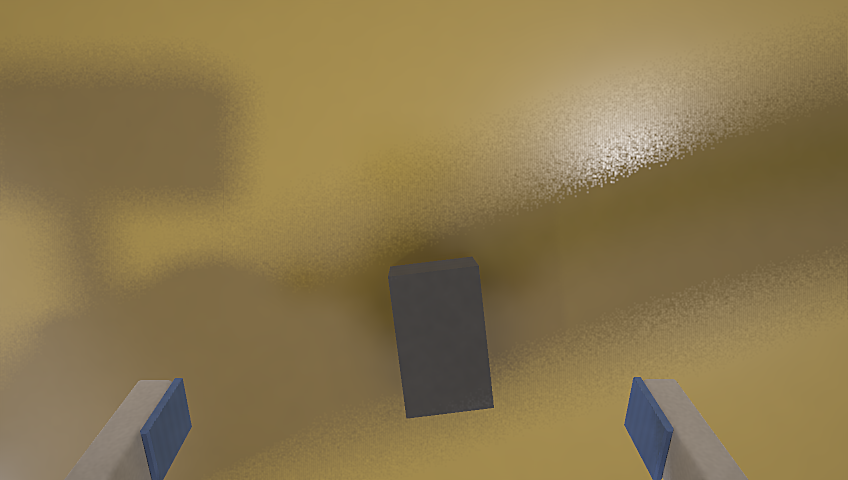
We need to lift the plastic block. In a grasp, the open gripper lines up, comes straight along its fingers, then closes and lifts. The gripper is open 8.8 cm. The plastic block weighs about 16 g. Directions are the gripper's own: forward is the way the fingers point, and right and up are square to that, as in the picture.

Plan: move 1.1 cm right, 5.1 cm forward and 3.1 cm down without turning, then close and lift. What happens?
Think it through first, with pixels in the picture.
Open fingertips: [301, 376] and [585, 376]
Their height above the table: 0.6 cm
Way in: clear.
The fingers overlap it by 1.2 cm from their tips.
Width at the pads: 2.6 cm
Once gripped, the pads press on it head-on.
Weight: about 16 g
Center of mass: [440, 334]
The pads can hold that.
Answer: It's held firmly, and lifts cleanly.

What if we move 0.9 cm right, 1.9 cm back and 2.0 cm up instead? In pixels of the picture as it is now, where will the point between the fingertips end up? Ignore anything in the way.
[468, 376]

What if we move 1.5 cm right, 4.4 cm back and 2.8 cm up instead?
[550, 455]

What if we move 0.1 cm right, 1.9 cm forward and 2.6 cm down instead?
[413, 435]
